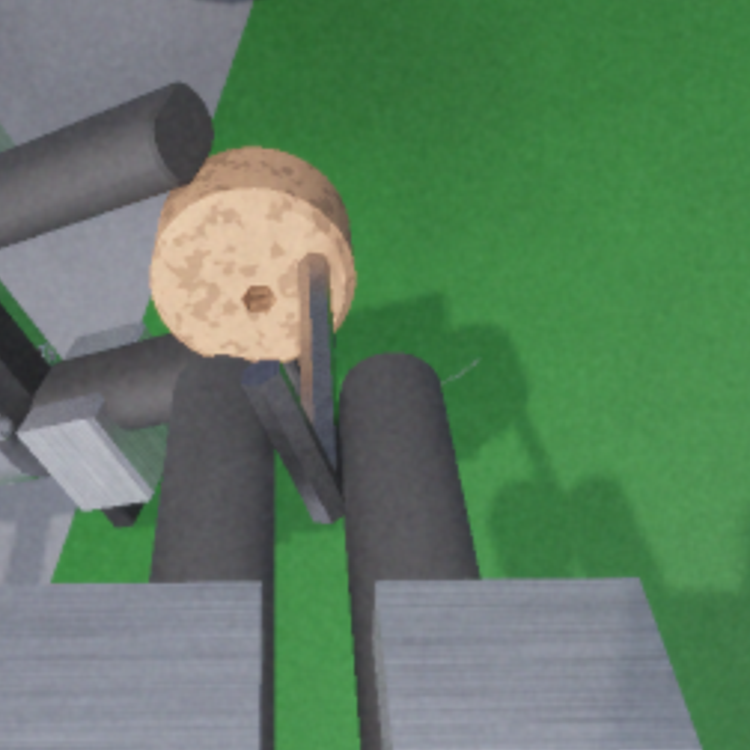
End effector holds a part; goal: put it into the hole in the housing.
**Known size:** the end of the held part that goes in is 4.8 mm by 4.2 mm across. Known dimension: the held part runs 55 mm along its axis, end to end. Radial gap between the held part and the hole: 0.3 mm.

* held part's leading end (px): (313, 264)
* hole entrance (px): (259, 300)
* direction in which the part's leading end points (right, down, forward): [0.00, -0.60, 0.80]
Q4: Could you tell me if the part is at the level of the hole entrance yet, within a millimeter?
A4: yes
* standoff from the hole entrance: 0 mm
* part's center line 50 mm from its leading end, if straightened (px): (324, 481)
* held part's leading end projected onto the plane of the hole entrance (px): (313, 263)
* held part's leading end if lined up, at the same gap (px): (259, 300)
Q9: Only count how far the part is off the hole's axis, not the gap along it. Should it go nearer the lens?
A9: No
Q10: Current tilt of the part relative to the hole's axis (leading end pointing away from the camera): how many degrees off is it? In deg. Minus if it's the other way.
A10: 0
